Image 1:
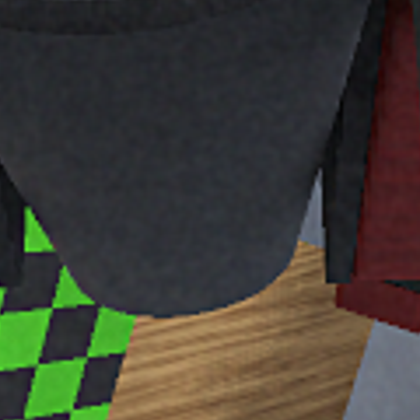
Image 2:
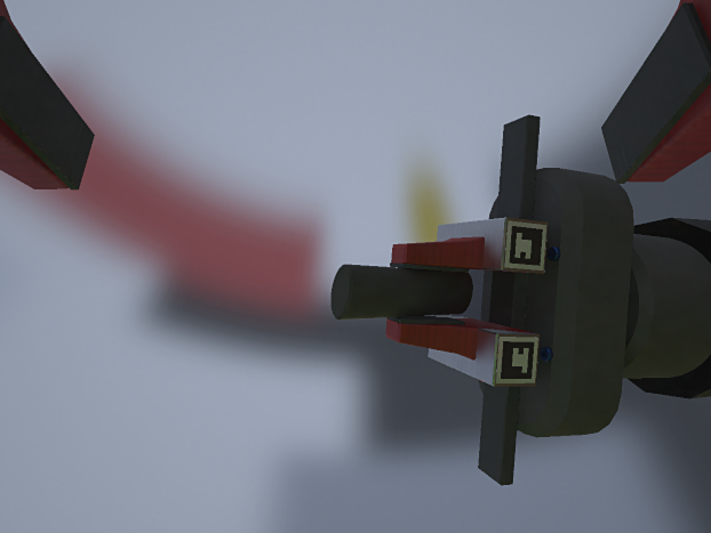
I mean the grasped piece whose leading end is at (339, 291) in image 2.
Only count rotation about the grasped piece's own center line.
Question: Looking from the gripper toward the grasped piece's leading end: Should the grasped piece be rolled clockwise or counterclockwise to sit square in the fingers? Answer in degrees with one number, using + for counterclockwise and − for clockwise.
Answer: -7.9
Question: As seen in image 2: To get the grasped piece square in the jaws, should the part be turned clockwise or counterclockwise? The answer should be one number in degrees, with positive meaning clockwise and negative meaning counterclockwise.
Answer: -7.9
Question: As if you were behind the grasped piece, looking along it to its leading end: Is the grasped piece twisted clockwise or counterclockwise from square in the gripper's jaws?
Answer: counterclockwise
